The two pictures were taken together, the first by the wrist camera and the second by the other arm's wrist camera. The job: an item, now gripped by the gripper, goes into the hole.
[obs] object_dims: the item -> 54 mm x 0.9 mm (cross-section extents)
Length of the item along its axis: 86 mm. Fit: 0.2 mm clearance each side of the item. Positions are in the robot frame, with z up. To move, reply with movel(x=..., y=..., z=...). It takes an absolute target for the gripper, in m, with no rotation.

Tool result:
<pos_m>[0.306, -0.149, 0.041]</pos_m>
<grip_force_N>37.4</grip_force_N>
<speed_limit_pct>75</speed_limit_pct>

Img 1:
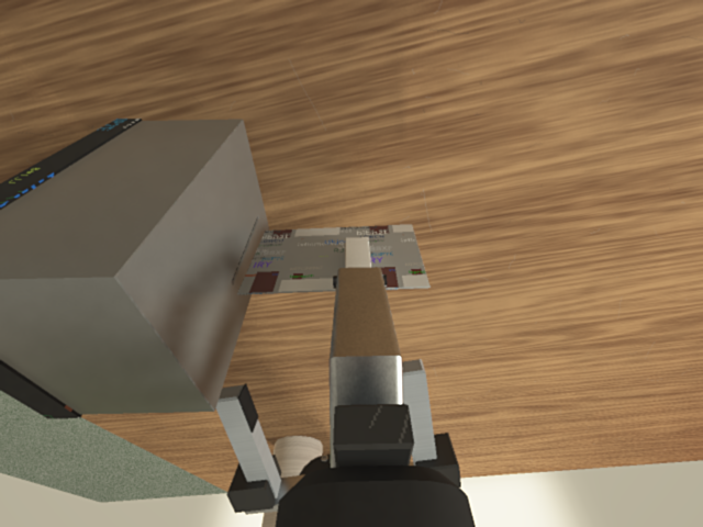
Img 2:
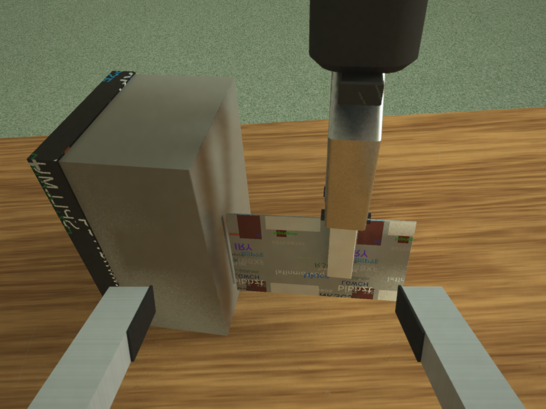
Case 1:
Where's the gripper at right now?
[0.306, -0.149, 0.041]
